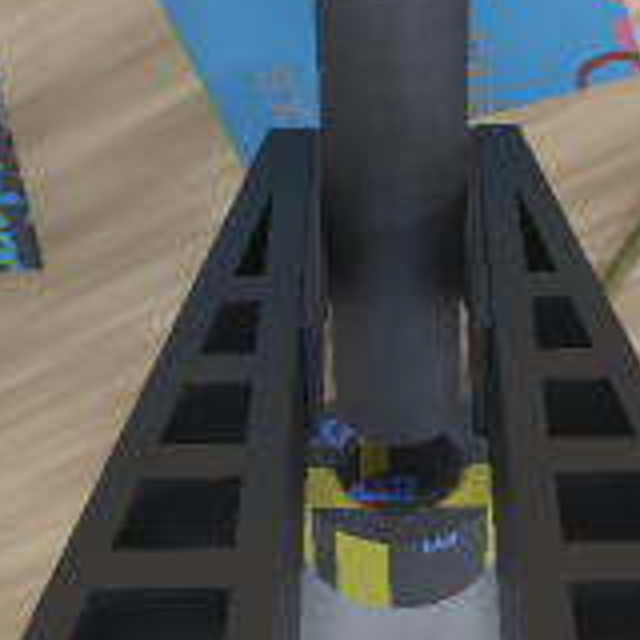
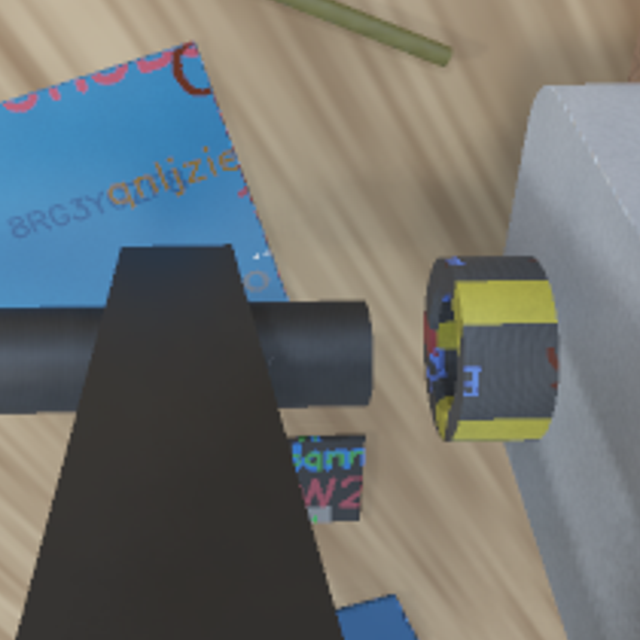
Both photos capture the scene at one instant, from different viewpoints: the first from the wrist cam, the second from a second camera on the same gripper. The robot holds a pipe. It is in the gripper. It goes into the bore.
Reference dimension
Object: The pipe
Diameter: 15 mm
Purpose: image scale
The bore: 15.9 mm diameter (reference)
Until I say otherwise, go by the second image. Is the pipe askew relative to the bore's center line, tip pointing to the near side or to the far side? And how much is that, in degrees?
1° to the far side
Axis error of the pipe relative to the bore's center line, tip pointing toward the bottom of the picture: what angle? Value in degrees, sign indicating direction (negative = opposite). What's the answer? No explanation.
0
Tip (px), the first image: (397, 397)
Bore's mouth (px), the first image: (398, 457)
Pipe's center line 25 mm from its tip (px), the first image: (395, 237)
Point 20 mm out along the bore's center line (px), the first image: (396, 340)
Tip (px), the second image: (364, 353)
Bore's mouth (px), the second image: (442, 349)
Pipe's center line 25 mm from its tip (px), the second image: (187, 356)
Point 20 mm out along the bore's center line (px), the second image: (300, 352)
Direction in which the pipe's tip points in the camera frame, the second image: [1.00, -0.02, 0.01]
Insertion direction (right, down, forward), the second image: [1.00, -0.02, 0.00]
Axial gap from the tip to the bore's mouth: 11.0 mm
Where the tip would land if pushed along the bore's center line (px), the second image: (442, 351)
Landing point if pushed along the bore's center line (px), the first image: (398, 460)
